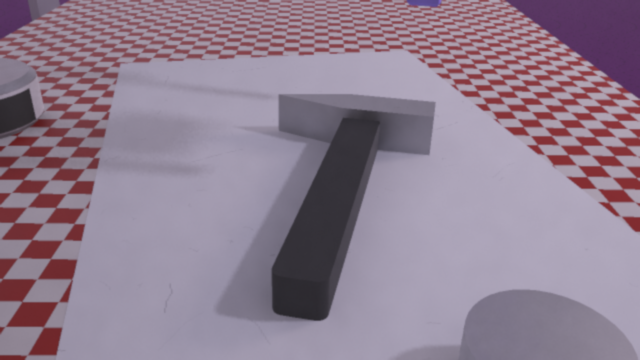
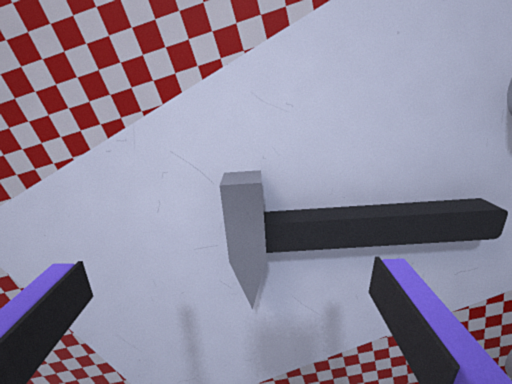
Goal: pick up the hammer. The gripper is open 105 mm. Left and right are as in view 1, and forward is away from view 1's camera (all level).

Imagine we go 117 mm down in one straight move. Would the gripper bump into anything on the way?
Yes
